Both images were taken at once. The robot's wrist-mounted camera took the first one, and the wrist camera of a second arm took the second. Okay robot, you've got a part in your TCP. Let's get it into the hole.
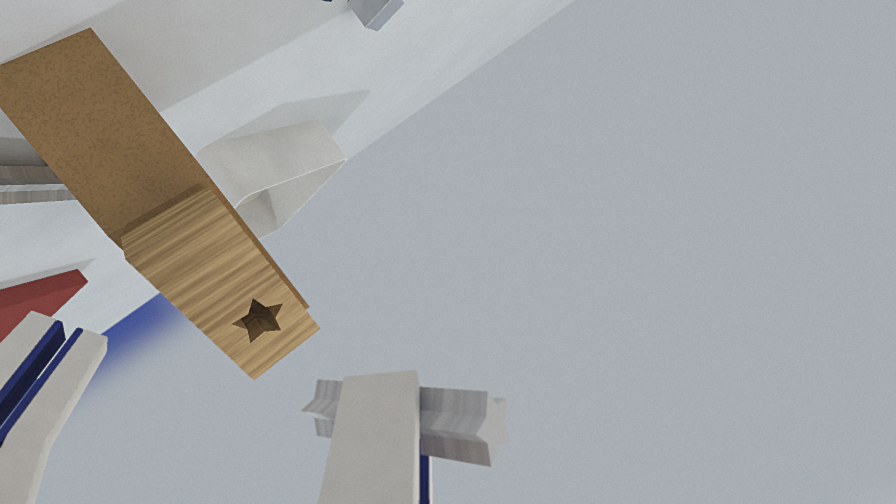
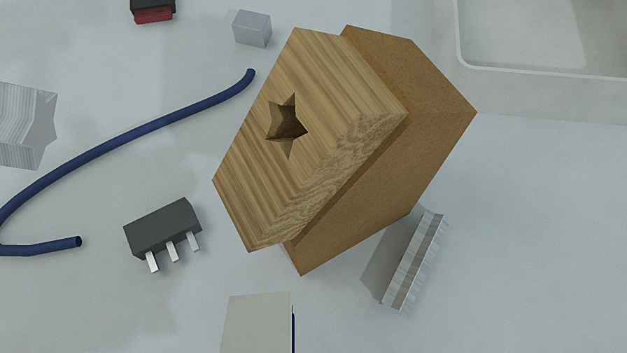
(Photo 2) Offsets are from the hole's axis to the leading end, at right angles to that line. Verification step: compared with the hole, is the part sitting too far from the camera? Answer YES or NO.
YES

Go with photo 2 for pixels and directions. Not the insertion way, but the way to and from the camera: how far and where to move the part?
1.3 mm closer to the camera

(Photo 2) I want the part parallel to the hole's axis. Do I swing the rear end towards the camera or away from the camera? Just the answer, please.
towards

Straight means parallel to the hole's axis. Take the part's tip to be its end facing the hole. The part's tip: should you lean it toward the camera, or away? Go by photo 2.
away

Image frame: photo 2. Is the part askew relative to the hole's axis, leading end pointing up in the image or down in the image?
down

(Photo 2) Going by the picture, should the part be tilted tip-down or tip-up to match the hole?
tip-up

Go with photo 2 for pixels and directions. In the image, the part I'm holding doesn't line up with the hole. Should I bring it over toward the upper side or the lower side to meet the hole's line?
lower

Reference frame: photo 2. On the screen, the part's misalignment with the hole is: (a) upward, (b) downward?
(a) upward

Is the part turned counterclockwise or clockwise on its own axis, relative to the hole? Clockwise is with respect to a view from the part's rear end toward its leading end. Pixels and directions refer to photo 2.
clockwise
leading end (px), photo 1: (323, 405)
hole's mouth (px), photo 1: (260, 320)
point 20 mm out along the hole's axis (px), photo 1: (276, 345)
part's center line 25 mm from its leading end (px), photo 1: (385, 413)
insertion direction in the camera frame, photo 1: [-0.60, -0.35, 0.71]
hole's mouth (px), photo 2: (284, 125)
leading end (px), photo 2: (43, 127)
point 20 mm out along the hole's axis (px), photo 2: (225, 127)
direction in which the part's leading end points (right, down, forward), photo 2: [0.94, 0.17, 0.30]
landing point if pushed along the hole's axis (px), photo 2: (281, 120)
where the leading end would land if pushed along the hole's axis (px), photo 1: (264, 316)
